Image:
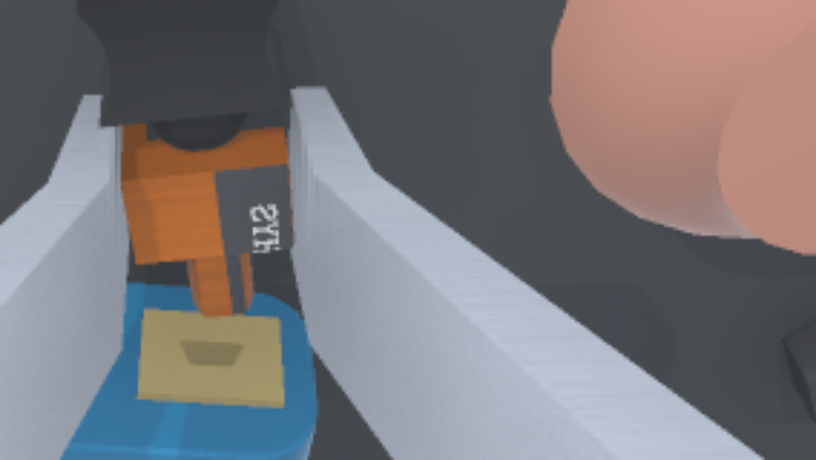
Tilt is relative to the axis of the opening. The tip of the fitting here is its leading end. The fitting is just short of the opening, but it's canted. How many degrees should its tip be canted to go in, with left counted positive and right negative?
+11°
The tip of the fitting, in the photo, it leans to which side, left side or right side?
right
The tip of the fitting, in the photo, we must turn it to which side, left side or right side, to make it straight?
left
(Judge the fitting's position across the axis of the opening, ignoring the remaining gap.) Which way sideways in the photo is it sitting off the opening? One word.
right
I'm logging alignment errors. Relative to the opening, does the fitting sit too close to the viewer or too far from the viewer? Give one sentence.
It sits too far from the viewer.
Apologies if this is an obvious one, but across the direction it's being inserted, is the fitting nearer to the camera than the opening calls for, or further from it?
further
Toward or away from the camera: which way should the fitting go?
Toward the camera
